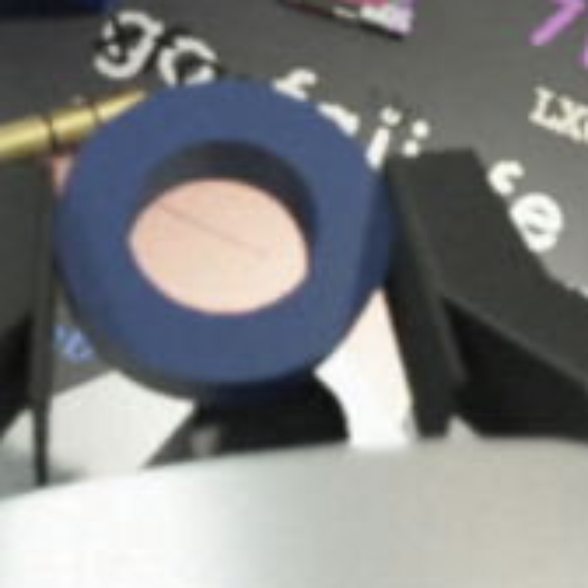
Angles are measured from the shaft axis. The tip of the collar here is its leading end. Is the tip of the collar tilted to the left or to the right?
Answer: The tip is tilted to the right.

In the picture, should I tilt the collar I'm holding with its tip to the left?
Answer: Yes

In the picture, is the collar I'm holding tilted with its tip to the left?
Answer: No

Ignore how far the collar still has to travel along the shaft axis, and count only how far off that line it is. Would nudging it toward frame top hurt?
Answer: Yes

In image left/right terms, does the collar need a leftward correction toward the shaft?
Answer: No
